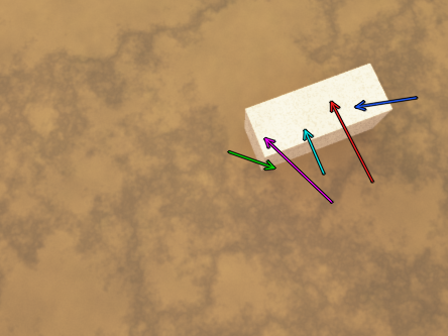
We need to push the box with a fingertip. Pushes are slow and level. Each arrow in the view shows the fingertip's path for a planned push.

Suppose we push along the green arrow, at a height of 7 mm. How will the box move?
It slides, and turns counterclockwise by about 10° (seen from above).
